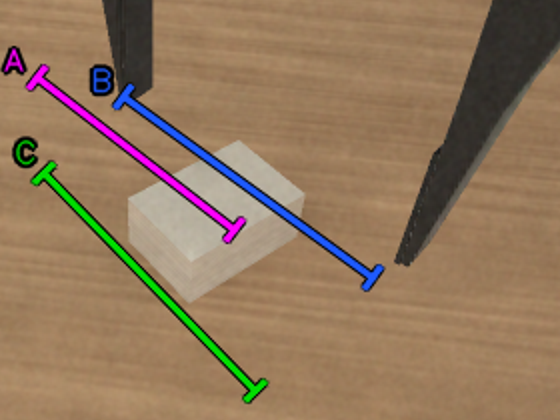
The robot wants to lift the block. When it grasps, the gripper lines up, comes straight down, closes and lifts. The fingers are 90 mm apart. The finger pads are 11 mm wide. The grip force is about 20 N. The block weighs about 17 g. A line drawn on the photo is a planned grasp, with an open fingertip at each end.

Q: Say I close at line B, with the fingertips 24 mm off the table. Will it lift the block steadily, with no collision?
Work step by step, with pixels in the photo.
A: Open fingertips: (123, 96) and (372, 277)
Way in: clear.
Between the pads: nothing. They close 7 mm short of it.
Answer: No.
